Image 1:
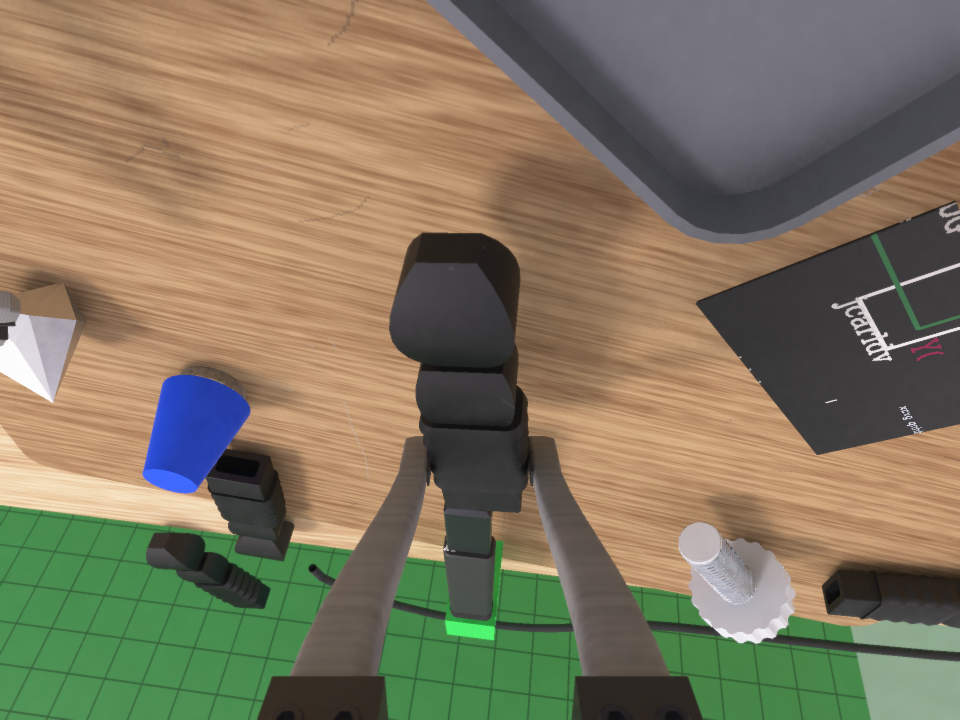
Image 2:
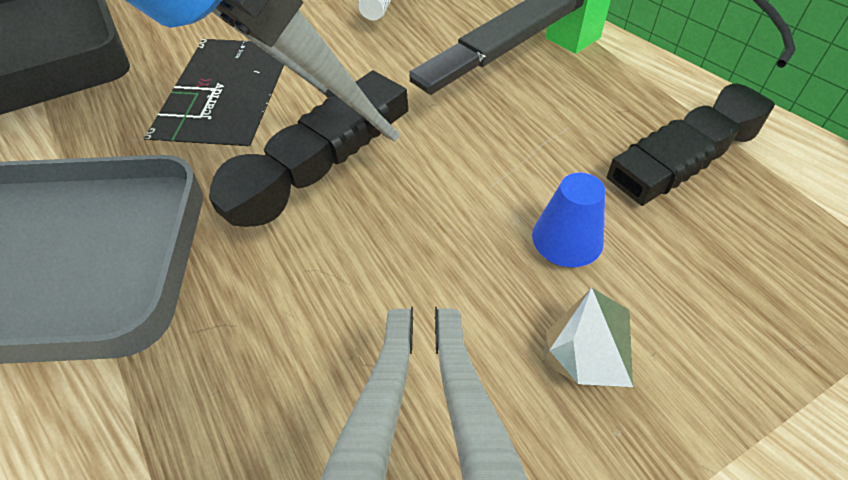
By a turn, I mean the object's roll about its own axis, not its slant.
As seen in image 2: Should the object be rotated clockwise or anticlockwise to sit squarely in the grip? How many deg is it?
6° anticlockwise

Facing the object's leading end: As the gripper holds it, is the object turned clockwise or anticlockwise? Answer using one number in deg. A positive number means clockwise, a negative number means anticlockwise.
-6

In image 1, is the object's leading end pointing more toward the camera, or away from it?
Away

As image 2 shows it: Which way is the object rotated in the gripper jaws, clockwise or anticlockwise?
Clockwise
